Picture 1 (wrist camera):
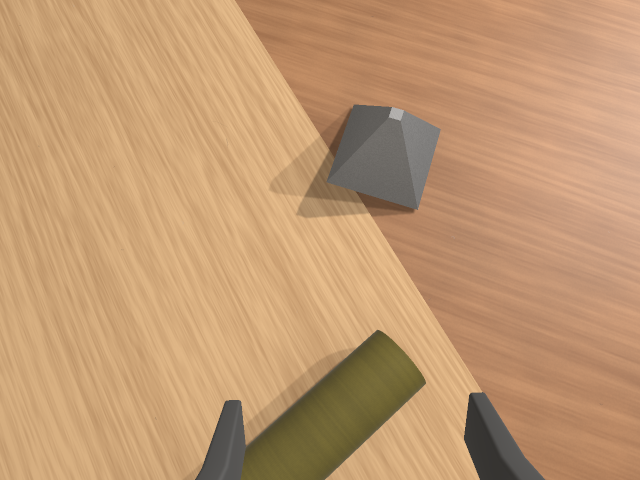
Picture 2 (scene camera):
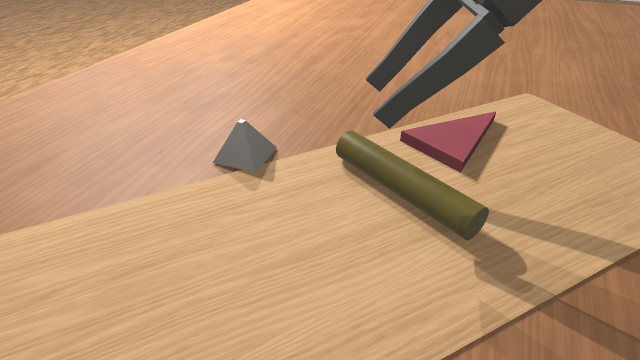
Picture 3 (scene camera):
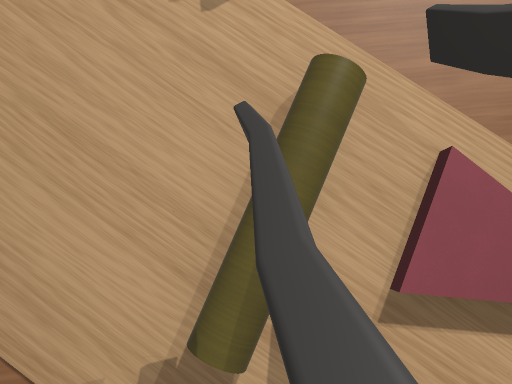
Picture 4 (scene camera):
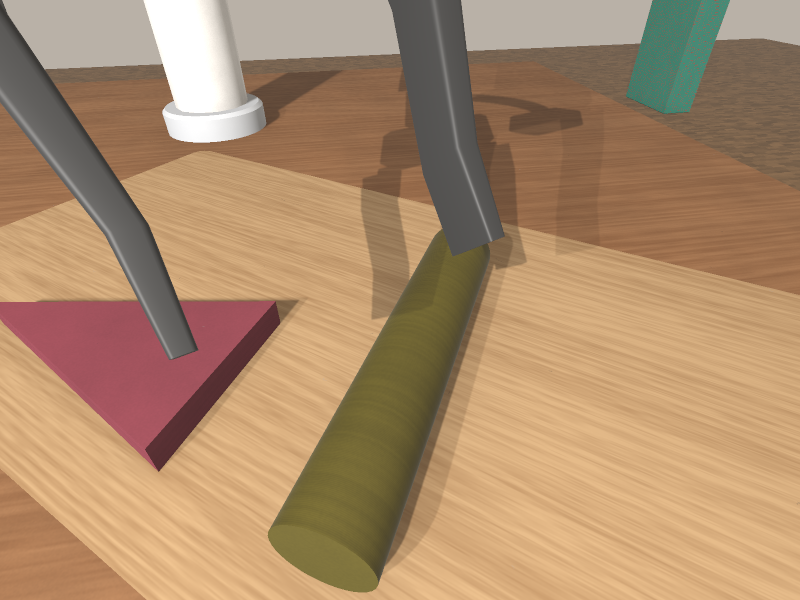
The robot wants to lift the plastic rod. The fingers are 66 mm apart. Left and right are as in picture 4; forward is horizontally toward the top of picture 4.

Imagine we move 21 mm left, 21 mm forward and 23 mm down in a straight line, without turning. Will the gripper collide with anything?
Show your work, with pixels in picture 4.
Path of the gripper's tip: [352, 292] to [290, 313]
Height above the table: 73 mm to 50 mm
Nothing is in the way.
Answer: No.
